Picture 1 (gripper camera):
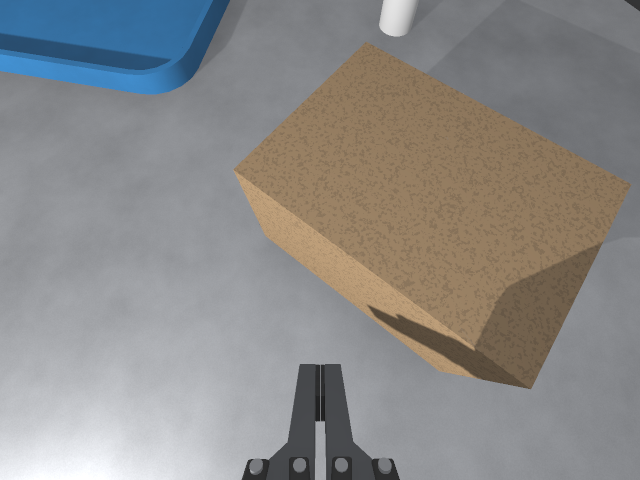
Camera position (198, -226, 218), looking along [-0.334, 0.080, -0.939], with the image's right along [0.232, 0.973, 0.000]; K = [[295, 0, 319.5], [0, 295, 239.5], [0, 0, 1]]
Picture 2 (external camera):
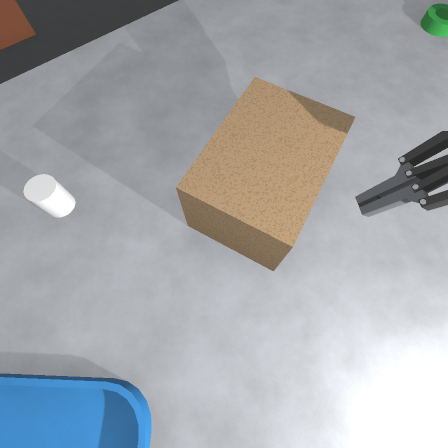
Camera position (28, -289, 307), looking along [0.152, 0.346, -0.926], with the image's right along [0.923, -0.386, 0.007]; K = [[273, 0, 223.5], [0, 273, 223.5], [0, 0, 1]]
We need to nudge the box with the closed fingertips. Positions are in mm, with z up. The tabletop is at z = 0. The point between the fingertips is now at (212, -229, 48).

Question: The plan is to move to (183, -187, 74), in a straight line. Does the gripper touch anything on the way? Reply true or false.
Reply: true
